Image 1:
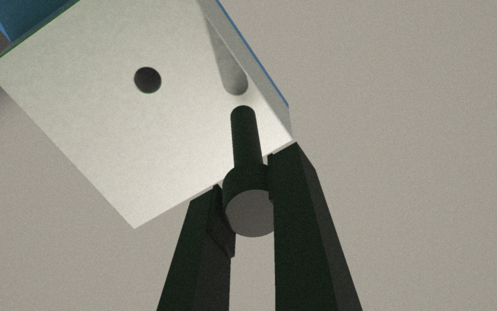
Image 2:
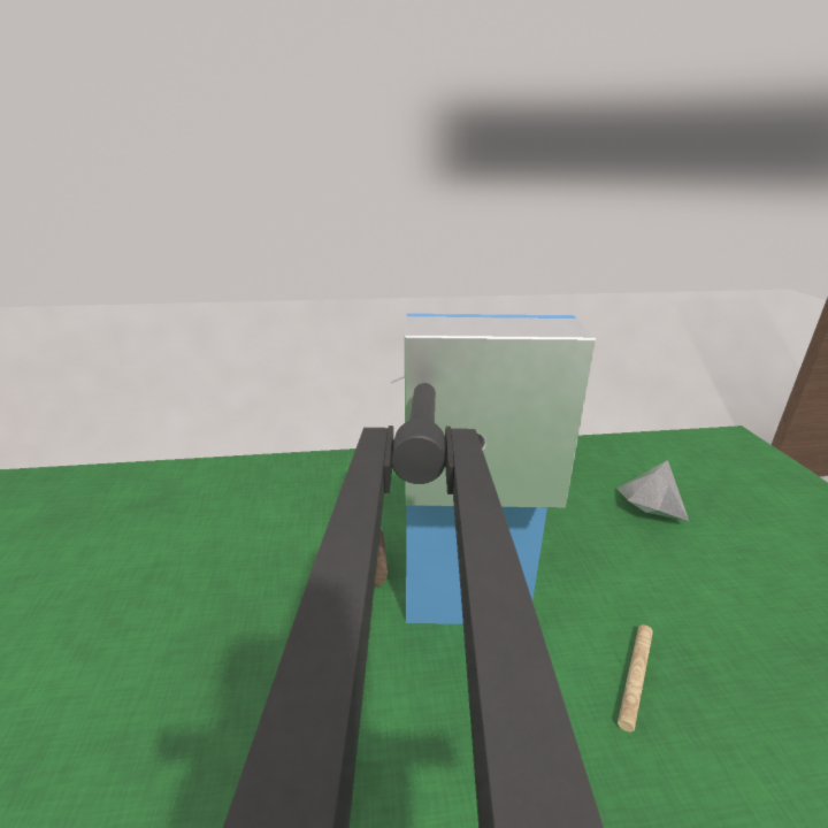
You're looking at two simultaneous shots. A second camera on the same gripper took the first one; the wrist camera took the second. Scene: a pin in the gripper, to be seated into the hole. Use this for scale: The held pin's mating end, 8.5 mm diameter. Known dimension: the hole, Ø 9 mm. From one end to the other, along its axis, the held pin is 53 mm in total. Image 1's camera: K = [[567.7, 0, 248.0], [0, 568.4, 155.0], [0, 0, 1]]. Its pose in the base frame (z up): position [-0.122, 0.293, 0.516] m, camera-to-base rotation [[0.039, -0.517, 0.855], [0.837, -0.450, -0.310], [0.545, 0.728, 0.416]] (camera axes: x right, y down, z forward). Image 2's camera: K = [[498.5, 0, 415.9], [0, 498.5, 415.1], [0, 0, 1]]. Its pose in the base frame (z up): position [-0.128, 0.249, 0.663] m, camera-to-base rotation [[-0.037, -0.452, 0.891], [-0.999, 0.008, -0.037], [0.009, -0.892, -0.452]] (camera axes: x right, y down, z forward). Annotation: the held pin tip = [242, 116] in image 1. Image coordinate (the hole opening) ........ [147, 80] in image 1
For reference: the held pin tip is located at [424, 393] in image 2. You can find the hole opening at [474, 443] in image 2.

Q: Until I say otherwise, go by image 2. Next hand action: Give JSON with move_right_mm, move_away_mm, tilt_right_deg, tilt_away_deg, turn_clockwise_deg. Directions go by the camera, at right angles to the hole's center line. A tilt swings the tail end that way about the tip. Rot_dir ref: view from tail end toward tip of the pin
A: {"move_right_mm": 17.6, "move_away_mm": 28.5, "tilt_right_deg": 2, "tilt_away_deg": 3, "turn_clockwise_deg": 0}
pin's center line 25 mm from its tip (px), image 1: [247, 155]
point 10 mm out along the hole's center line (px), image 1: [142, 92]
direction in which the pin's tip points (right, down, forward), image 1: [-0.06, -0.51, 0.86]
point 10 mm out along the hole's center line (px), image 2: [476, 456]
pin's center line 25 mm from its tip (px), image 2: [422, 420]
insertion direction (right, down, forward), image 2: [0.01, -0.45, 0.89]
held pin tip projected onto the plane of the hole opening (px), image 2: [424, 385]
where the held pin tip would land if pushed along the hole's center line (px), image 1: [243, 107]
